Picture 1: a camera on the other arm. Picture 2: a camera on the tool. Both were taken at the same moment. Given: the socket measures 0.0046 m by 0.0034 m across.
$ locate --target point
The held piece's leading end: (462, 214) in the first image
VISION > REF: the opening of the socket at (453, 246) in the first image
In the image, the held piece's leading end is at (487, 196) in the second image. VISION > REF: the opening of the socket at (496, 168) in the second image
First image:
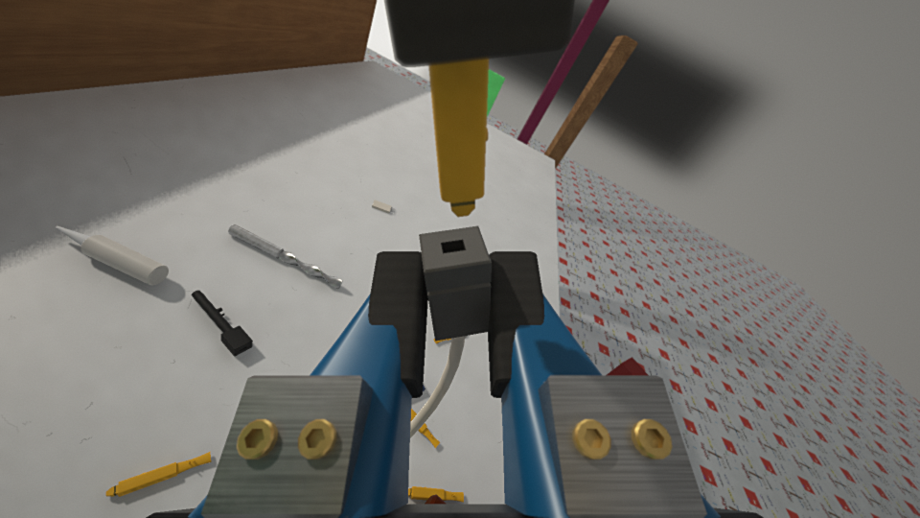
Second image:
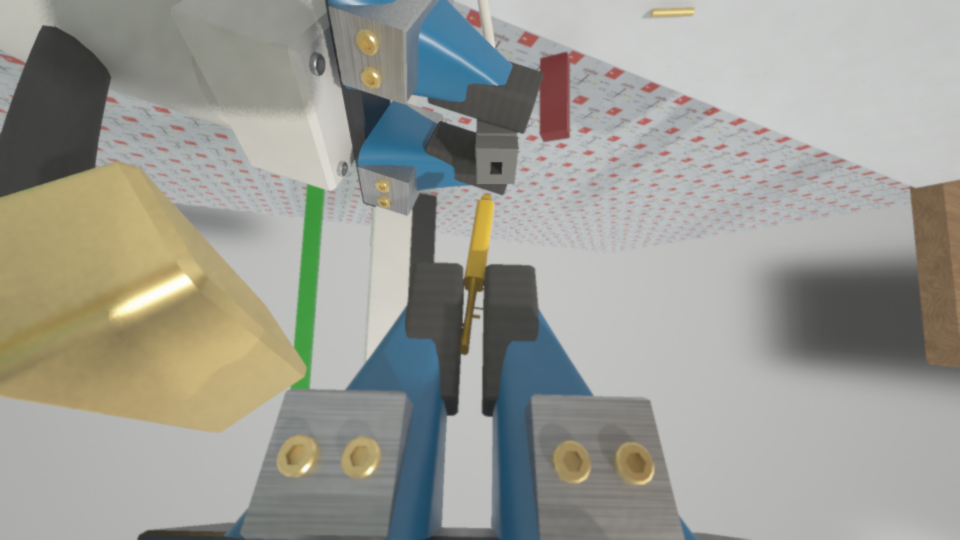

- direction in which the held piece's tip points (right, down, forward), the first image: [0.03, 0.66, 0.75]
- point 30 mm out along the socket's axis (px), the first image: (440, 81)
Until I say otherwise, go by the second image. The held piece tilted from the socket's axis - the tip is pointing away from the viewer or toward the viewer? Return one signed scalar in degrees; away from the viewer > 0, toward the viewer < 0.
0
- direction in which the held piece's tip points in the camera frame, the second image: [0.12, -0.84, 0.53]
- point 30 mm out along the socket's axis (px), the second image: (497, 254)
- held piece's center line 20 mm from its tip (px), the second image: (478, 254)
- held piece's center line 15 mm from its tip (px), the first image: (460, 133)
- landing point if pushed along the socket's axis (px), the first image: (464, 253)
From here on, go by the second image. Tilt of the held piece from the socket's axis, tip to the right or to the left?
right
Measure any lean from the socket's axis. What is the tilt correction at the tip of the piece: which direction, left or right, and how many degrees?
Left, 6°
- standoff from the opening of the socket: 0.0092 m
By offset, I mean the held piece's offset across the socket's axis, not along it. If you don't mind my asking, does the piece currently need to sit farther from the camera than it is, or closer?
closer
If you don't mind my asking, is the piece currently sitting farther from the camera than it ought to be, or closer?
farther
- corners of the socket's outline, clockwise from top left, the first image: (440, 242), (462, 239), (466, 250), (442, 253)
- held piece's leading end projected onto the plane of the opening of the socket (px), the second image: (487, 173)
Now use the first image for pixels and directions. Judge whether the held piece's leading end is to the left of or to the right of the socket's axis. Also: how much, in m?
0.0021 m right
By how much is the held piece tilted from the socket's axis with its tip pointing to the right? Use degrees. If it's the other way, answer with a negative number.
-1
